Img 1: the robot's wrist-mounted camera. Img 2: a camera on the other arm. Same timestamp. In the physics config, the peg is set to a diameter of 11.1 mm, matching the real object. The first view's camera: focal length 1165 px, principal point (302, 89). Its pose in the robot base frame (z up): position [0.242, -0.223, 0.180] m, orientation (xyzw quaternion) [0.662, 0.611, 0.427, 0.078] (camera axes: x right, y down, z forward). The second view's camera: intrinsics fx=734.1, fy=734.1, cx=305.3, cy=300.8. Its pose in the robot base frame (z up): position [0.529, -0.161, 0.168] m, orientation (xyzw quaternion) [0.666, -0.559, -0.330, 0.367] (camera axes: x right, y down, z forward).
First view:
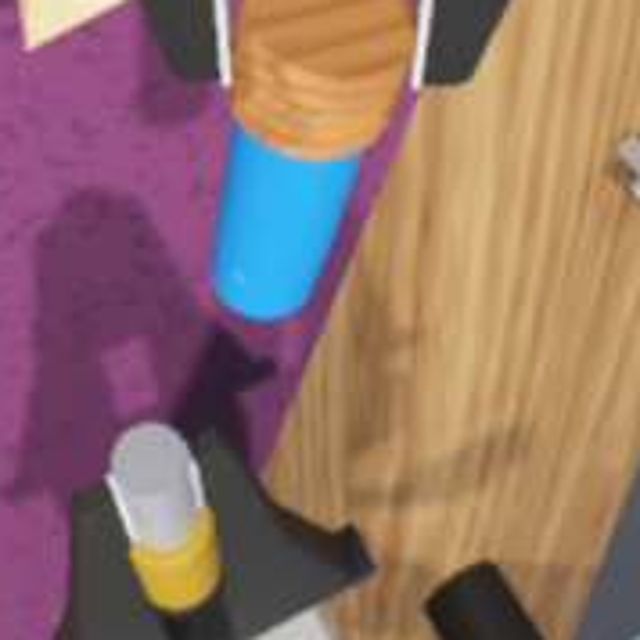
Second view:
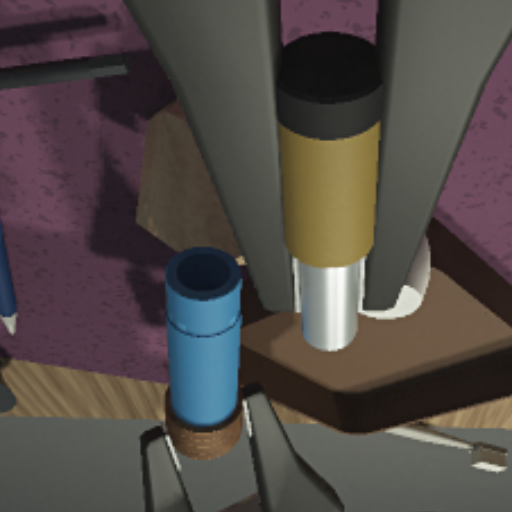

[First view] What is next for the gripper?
Swing the held part's rear end 8 deg to the left and 2 deg away from the viewer, pivoting on its leading end. Move the held part 21.5 mm to the left and 25.9 mm toward the viewer. Then guide it straight on.
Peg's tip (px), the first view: (148, 459)
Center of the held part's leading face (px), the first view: (262, 270)
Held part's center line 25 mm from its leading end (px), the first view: (284, 189)
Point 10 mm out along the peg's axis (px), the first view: (141, 434)
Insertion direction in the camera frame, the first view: [0.00, 0.61, 0.80]
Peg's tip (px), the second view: (329, 327)
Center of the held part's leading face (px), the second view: (203, 271)
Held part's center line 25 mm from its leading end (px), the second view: (203, 341)
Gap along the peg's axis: 4.3 mm
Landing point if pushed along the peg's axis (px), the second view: (200, 259)
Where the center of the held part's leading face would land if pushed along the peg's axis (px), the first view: (263, 282)

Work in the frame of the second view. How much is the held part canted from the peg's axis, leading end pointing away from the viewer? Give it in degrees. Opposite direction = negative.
4

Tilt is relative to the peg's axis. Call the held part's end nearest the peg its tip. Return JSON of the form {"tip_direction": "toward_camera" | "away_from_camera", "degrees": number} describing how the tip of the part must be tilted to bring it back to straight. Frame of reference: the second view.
{"tip_direction": "toward_camera", "degrees": 4}
